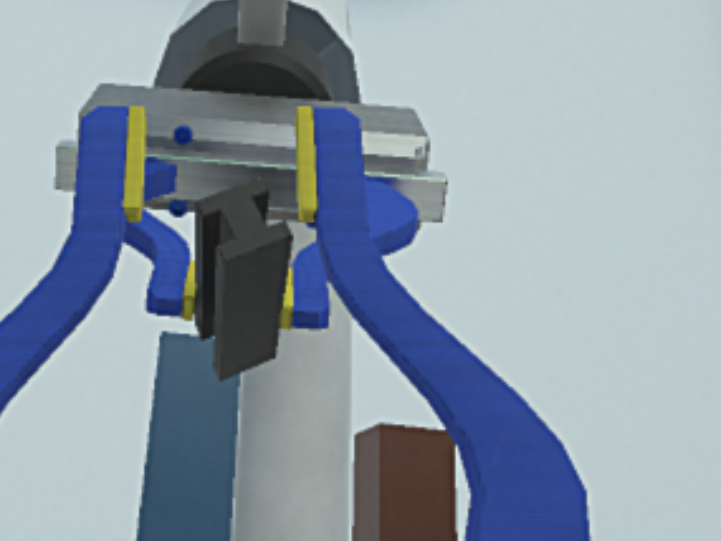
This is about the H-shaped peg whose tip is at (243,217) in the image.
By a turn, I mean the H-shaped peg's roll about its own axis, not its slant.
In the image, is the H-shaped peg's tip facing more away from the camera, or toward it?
Toward

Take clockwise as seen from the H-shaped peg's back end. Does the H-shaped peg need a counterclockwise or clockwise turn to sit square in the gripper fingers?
Counterclockwise

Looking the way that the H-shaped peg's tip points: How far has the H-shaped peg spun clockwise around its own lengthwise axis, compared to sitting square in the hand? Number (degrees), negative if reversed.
28.7

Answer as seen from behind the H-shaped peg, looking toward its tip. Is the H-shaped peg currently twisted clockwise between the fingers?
Yes
